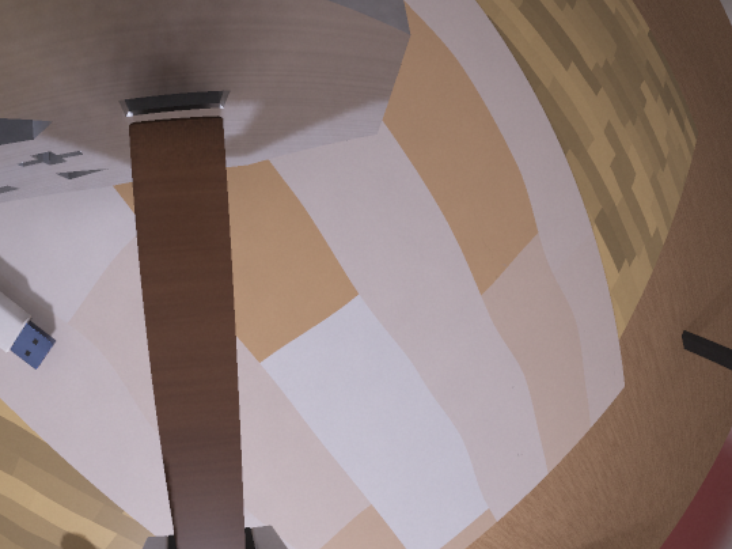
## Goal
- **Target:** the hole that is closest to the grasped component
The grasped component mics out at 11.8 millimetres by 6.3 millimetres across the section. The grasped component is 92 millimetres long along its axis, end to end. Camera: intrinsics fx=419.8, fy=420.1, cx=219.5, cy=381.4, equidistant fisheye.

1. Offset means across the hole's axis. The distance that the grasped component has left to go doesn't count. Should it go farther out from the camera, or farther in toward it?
Farther in toward the camera, 3.1 mm.
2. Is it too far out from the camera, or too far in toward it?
Too far out from the camera, 3.1 mm.
